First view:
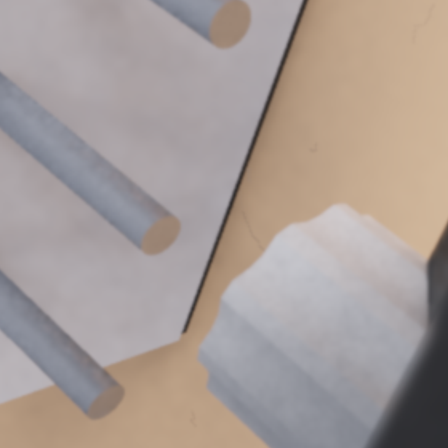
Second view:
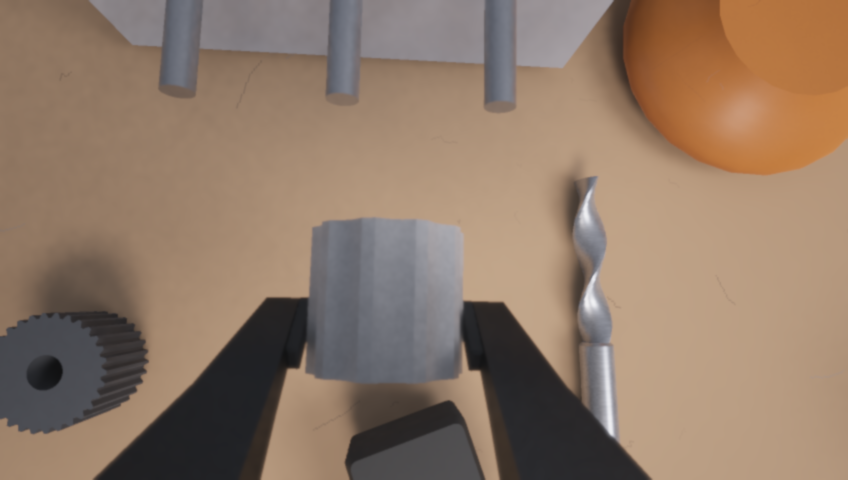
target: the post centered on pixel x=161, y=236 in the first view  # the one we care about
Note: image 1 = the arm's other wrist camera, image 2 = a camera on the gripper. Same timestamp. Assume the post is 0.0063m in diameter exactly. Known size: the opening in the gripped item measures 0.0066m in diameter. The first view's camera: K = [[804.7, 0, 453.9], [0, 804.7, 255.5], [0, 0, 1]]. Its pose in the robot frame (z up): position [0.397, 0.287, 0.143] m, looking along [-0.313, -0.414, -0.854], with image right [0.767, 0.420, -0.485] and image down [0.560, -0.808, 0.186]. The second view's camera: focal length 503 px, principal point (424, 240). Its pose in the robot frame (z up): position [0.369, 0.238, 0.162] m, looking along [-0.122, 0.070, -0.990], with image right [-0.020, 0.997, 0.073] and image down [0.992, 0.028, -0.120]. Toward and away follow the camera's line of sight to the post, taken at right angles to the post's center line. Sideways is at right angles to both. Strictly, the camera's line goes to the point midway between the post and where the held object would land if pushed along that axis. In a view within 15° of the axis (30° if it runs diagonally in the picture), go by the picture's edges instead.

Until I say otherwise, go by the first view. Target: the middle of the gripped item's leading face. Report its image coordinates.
(292, 301)

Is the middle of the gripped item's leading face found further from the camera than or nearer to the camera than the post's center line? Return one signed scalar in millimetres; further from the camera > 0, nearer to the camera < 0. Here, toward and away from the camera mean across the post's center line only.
-10.6

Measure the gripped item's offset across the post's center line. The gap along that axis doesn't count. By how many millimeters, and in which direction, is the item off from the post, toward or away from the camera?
10.6 mm toward the camera

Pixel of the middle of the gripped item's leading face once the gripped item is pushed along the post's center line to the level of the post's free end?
(144, 179)

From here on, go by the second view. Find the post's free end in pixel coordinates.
(342, 99)

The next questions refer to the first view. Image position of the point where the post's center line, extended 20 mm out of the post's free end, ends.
(265, 323)

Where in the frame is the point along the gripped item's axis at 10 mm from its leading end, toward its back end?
(356, 355)

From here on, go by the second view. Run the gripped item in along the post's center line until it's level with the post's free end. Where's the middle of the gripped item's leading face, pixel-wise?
(393, 89)

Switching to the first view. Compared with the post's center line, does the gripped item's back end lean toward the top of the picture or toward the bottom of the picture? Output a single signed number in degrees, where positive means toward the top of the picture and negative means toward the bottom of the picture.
-1

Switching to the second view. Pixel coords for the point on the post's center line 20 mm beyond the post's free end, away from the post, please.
(338, 202)

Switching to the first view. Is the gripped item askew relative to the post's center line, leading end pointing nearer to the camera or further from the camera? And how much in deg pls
Further, 1 deg

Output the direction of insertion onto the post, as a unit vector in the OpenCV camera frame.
[-0.77, -0.56, 0.31]

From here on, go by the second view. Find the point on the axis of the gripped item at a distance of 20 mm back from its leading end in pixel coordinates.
(385, 348)

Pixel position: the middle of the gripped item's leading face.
(389, 231)
